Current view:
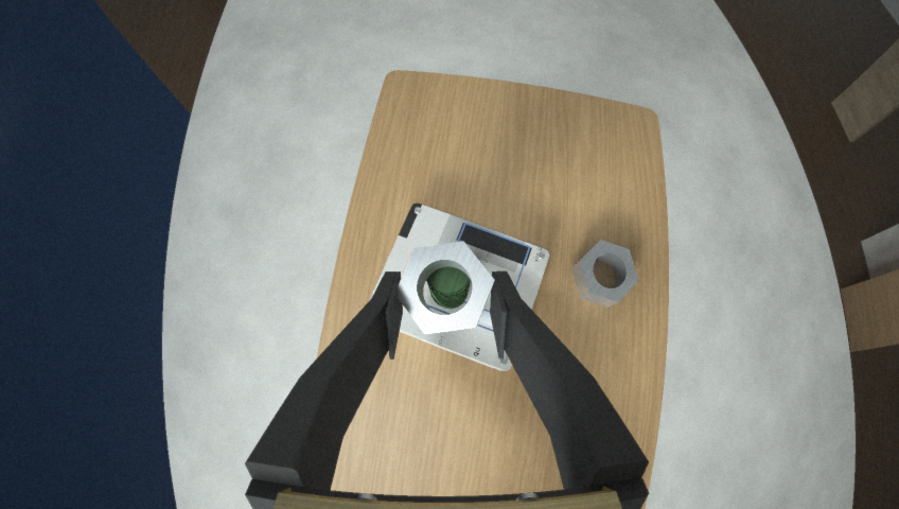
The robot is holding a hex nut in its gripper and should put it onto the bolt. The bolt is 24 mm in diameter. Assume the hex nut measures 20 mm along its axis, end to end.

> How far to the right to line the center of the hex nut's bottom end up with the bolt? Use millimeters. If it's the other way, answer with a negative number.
-0.1

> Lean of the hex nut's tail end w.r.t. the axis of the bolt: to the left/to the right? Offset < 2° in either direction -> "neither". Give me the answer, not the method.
left

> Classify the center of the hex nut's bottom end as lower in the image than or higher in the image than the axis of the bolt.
lower

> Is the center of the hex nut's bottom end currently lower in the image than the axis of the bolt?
yes

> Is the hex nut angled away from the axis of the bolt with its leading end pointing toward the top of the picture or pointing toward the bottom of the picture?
up

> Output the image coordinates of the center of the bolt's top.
(448, 272)

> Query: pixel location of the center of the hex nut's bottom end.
(448, 291)

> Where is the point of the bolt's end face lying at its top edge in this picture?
(448, 251)

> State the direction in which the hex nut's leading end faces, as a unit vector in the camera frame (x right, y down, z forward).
[0.08, 0.19, 0.98]

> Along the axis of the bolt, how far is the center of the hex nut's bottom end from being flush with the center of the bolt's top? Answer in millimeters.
Unclear from nearly end-on: about 0 to 20 mm. A side view would settle it.

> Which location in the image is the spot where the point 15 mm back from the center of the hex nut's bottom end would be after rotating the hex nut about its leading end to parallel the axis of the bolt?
(447, 285)

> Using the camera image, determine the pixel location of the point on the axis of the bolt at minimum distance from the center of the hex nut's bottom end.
(447, 269)

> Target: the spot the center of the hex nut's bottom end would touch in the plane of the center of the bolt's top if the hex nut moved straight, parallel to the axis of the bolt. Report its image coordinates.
(448, 293)
